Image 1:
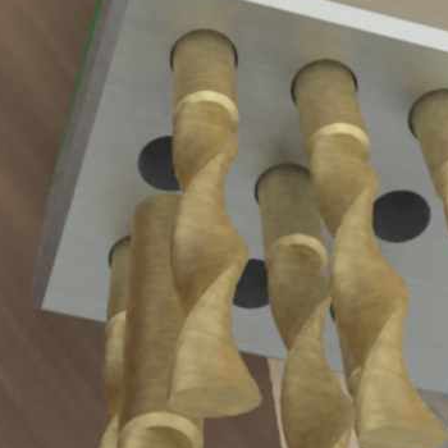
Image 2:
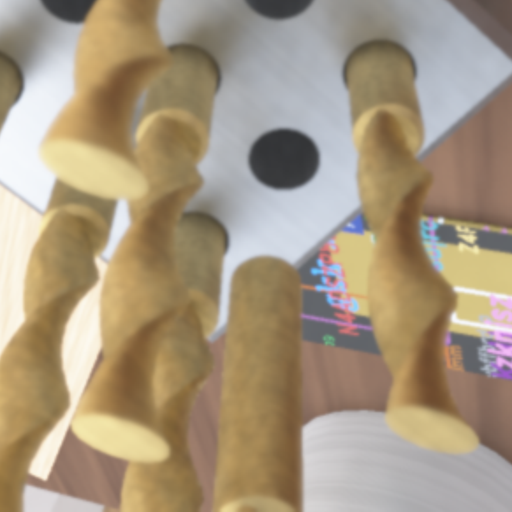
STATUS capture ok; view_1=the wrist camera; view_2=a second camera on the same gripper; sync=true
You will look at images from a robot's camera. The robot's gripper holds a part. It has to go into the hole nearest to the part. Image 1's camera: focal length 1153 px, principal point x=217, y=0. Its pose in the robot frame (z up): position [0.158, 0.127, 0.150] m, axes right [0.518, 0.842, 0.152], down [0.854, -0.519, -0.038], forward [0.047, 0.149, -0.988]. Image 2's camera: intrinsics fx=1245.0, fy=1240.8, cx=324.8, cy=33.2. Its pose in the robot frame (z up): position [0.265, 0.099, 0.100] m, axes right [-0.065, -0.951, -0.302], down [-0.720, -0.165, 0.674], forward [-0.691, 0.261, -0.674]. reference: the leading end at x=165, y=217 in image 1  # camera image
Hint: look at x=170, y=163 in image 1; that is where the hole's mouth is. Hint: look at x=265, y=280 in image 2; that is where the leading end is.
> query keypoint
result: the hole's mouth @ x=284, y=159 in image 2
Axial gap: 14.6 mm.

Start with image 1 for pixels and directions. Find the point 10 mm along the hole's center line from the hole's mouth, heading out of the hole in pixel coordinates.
x=169, y=220
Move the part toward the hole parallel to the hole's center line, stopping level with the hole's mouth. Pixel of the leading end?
x=168, y=133
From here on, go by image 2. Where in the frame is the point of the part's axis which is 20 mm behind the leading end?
x=260, y=450
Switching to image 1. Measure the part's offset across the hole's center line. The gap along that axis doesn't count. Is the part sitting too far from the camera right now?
No
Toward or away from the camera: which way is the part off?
Toward the camera
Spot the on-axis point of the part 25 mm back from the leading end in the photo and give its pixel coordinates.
x=160, y=421
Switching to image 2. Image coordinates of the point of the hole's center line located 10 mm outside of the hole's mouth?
x=283, y=217
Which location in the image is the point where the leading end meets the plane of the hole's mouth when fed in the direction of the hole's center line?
x=268, y=189
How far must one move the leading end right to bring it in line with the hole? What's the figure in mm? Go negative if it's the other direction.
1.4
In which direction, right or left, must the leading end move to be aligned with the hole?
Right
